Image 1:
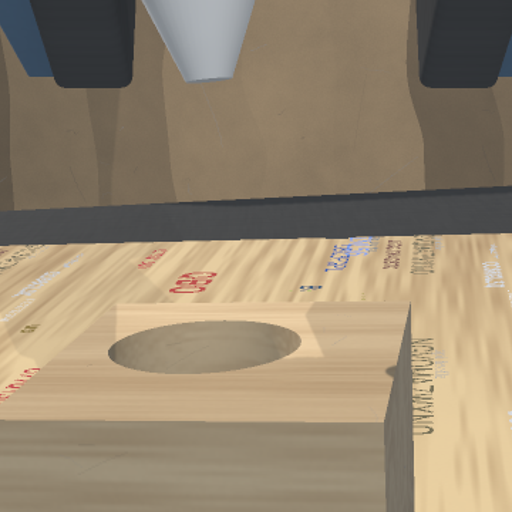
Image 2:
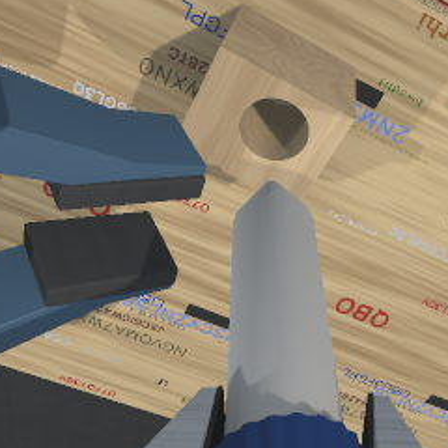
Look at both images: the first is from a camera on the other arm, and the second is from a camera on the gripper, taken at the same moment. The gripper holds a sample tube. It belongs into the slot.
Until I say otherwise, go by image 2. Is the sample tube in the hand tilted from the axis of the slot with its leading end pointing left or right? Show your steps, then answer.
Leading end at (271, 188)
50 mm back along its center line: (278, 300)
If it were straight, that would be at (247, 301)
The difference has a component of 29.5 px right
At about 4.24 px/mm, that's 29.5 / 4.24 = 7.0 mm
Its rear end leans asin(7.0 / 50) = 8° that way, so its leading end points left
Answer: Left
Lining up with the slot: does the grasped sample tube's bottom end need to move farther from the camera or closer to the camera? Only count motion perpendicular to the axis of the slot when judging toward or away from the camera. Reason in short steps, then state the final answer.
Image 2: leading end at (271, 188), slot at (274, 130)
Image 1: leading end at (209, 80), slot at (205, 345)
Let g be the gap along the axis, d the offset away from image 2's camera, and s the offset to the right in image 2
s ≈ 3.4 mm
In image 2 it looks 17.3 mm out along the axis: 0.47 g + 0.88 d - 0.02 s = 17.3
In image 1 it looks 31.7 mm out along the axis: 0.96 g + 0.01 d + 0.27 s = 31.7
Solving: g = 32.0 mm, d = 2.6 mm
Answer: Closer
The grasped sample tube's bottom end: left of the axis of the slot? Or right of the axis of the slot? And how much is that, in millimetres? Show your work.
Leading end at (271, 188), slot at (274, 130)
Gap along the axis ≈ 31.9 mm
Pushed straight in, it lands at (282, 139)
Its miss has a component of 9.9 px right
Scale that way ≈ 2.93 px/mm
Offset = 9.9 / 2.93 = 3.4 mm
Answer: Right, 3.4 mm
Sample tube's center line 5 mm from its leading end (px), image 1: (204, 37)
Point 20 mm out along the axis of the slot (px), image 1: (194, 184)
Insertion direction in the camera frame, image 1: [0.05, 0.96, 0.27]
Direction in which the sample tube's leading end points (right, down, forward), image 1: [0.10, 0.99, 0.14]
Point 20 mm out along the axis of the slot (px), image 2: (267, 159)
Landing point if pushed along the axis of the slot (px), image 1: (225, 336)
